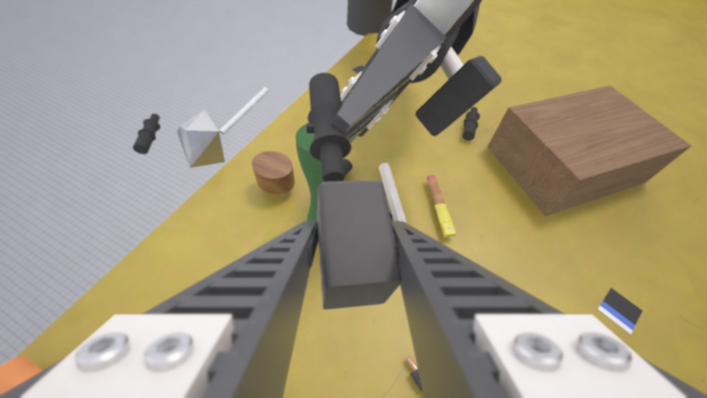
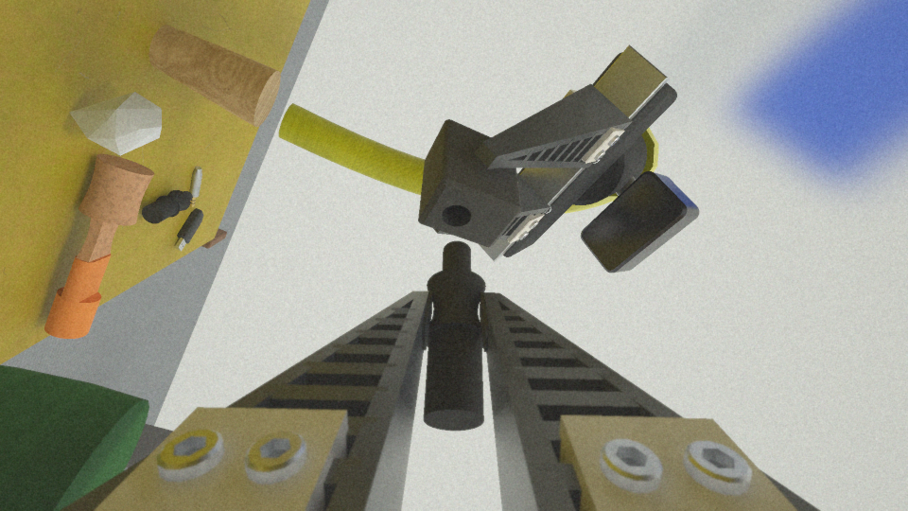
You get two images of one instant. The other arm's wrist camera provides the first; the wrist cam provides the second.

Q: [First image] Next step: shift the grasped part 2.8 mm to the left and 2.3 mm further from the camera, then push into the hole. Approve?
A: Not yet. That move goes the wrong way. Shift the grasped part 2.8 mm to the right and 2.3 mm further from the camera. Then push it straight in.

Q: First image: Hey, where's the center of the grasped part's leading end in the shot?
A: (333, 178)

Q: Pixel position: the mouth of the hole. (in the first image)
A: (344, 206)

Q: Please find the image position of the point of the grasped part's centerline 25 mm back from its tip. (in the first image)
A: (328, 128)

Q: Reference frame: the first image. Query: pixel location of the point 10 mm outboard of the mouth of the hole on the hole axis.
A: (341, 183)

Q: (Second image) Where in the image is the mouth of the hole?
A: (456, 216)

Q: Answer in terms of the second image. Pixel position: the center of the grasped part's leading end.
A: (457, 249)

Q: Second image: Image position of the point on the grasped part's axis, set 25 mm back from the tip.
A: (455, 320)

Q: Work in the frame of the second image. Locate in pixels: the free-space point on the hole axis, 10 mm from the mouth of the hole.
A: (455, 239)

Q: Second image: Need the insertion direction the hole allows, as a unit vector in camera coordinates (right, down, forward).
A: [0.02, -0.76, 0.65]

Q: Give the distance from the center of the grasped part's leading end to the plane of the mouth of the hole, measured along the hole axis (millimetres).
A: 11.1

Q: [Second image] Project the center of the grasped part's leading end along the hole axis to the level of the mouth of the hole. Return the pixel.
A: (457, 224)

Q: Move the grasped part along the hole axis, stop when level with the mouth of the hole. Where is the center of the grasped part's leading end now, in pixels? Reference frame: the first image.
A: (336, 203)

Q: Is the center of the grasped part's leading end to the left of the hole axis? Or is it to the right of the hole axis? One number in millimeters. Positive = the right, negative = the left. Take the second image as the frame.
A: 0.4

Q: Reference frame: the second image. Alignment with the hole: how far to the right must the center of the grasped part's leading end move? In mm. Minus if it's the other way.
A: -0.4
